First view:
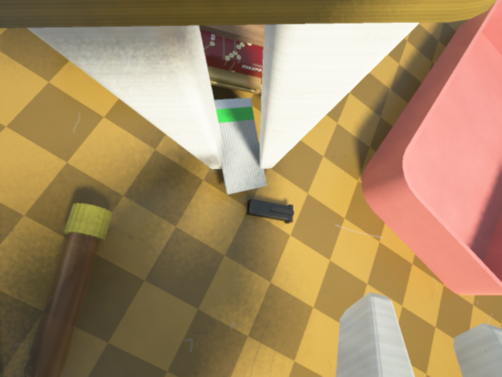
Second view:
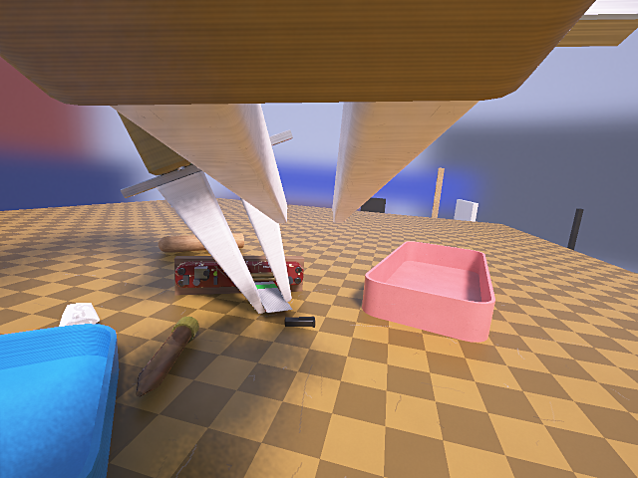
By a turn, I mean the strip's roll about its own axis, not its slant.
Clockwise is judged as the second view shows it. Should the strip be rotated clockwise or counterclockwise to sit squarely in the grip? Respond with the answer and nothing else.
Counterclockwise
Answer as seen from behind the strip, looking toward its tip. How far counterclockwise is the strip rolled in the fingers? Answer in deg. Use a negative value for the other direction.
-31.8
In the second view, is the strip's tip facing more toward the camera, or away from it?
Away
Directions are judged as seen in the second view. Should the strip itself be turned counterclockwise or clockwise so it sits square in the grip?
Counterclockwise
